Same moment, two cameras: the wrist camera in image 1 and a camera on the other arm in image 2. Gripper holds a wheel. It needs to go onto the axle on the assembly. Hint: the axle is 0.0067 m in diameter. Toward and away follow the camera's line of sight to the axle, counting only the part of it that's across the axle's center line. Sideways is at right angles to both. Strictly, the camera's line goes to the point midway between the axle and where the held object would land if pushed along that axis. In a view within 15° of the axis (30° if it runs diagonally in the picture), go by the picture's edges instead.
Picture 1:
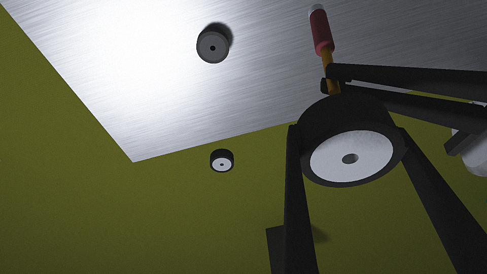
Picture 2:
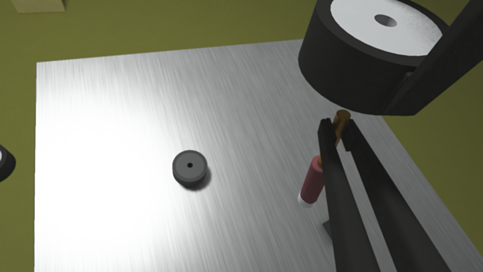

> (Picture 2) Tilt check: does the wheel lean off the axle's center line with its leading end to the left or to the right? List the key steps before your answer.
Leading end at x=355, y=71
20 mm back along its center line: x=383, y=25
If it were straight, that would be at x=375, y=24
The difference has a component of 7.8 px to the right
At about 3.16 px/mm, that's 7.8 / 3.16 = 2.5 mm
Its tail end leans asin(2.5 / 20) = 7° that way, so its leading end points to the left
Answer: left

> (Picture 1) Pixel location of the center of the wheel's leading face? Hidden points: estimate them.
x=339, y=127

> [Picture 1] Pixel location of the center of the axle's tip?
x=335, y=94

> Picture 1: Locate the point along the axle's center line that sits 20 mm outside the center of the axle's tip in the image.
x=340, y=119

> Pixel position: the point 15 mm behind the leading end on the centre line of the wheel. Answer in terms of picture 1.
x=346, y=148

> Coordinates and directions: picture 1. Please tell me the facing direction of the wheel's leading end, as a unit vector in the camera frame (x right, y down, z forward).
[0.03, -0.70, 0.71]

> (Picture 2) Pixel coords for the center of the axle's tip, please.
x=344, y=113

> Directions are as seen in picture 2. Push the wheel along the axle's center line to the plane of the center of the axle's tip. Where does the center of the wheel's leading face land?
x=339, y=112

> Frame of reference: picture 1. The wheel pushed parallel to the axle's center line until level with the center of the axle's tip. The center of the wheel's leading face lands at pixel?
x=333, y=96

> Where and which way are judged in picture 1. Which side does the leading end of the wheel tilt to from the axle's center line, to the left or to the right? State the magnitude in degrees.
4° left

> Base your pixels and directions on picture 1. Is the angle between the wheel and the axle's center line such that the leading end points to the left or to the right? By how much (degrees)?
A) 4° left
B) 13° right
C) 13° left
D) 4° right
A
